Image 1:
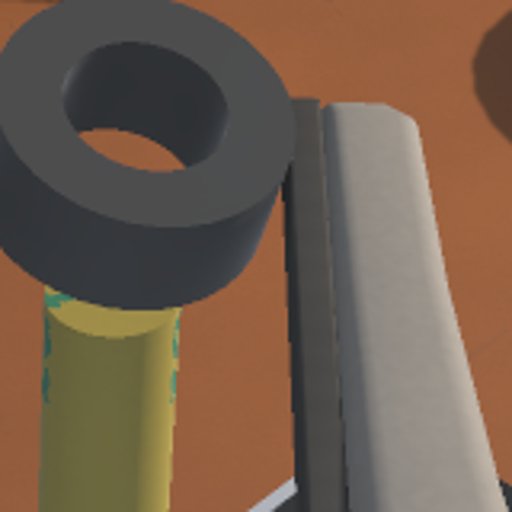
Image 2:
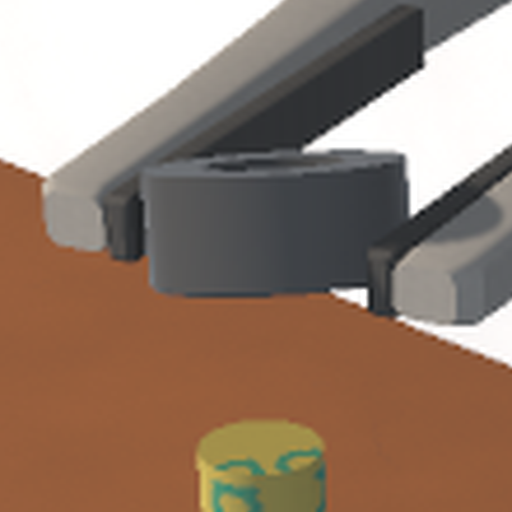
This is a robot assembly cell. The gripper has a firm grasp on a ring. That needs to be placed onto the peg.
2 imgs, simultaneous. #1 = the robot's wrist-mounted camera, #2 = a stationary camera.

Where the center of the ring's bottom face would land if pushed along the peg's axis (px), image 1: (112, 334)
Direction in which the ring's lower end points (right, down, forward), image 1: [-0.23, 0.73, 0.64]
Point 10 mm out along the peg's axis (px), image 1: (118, 168)
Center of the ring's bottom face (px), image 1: (118, 192)
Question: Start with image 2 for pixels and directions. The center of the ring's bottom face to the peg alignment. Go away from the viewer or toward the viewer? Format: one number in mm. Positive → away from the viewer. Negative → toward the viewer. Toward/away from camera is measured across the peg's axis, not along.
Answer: -3.7
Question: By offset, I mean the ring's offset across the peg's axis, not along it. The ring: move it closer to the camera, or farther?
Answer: Closer
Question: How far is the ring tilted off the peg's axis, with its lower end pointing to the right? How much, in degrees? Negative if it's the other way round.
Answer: 1
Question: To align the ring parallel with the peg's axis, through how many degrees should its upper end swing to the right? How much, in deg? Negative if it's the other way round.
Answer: 1
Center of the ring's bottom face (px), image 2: (282, 281)
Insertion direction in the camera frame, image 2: [0.00, 0.83, 0.56]
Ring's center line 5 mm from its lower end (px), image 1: (134, 140)
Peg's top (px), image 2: (260, 447)
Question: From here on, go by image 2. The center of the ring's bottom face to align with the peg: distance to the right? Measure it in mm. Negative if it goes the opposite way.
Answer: -2.1
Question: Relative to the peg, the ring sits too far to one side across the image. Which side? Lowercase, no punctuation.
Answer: right
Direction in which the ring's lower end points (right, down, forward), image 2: [0.05, 0.96, 0.29]
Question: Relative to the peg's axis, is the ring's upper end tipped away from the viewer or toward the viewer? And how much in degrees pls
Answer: Away, 17°
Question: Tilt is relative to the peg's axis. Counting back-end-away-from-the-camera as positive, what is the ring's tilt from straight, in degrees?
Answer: 17 degrees
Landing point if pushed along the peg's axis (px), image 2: (289, 424)
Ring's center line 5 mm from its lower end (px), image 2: (277, 209)
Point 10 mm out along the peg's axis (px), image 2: (254, 318)
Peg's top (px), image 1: (112, 293)
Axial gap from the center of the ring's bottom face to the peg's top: 11.1 mm
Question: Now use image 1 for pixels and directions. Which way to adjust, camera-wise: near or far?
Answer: Far.
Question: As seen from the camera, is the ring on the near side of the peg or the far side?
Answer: near
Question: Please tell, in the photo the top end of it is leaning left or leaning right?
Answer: right
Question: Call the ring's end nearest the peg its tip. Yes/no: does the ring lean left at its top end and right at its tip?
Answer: no
